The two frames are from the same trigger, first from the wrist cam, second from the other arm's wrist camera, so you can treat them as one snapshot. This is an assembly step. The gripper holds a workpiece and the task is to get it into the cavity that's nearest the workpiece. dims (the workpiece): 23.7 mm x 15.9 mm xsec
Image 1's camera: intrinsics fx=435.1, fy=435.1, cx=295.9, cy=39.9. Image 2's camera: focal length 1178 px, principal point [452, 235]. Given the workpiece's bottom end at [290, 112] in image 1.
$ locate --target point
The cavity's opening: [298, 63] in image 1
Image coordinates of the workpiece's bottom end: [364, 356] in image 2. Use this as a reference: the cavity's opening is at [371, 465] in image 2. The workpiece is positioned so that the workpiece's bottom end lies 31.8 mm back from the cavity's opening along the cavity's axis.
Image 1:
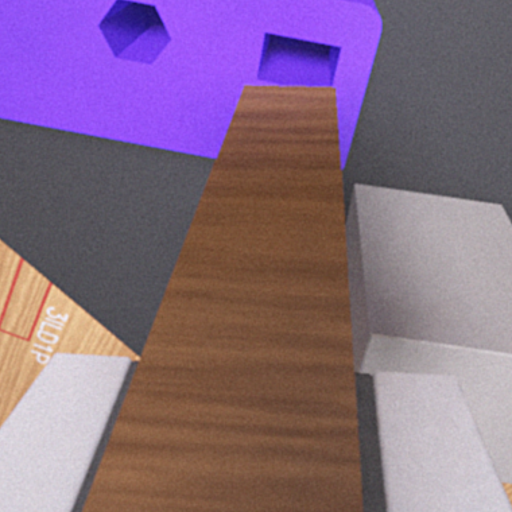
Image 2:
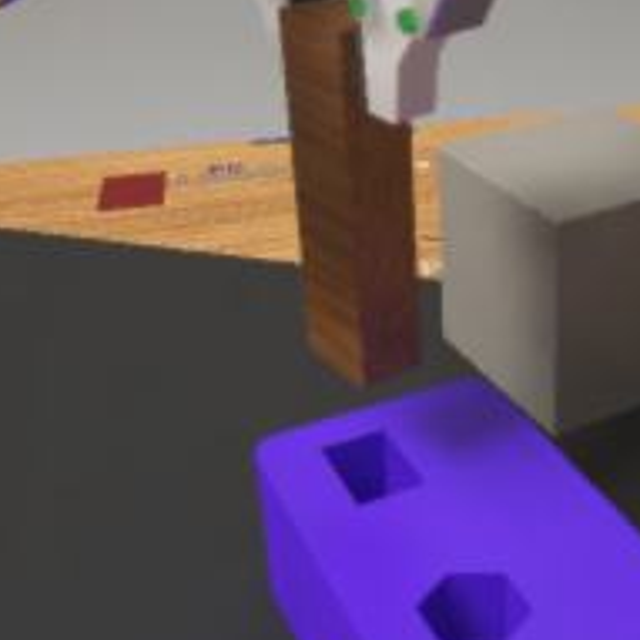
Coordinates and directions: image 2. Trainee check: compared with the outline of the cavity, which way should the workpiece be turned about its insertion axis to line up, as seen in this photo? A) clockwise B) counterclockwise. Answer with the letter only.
A

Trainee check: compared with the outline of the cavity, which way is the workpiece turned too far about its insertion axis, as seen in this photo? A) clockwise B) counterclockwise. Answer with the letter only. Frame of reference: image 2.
B

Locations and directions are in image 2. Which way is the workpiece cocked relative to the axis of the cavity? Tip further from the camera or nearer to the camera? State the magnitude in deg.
0.0°

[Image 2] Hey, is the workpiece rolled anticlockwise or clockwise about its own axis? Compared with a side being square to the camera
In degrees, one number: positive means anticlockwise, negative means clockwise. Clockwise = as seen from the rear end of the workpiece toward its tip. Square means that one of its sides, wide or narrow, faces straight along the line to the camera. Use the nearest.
31.0

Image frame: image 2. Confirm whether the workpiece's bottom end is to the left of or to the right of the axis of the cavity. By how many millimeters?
0.1 mm right
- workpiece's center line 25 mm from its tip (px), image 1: [281, 173]
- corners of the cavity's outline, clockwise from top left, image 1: [264, 31], [341, 46], [330, 93], [256, 79]
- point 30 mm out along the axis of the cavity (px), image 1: [292, 109]
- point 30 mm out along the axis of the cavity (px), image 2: [364, 361]
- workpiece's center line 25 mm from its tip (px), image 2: [358, 260]
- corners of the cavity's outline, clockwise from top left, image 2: [319, 448], [383, 429], [426, 483], [358, 506]
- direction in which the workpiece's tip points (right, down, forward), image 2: [0.03, 0.90, 0.44]
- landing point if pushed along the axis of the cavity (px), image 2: [372, 466]
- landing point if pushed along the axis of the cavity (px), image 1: [297, 63]

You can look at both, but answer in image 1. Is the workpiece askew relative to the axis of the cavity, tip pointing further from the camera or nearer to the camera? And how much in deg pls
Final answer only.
0.0°
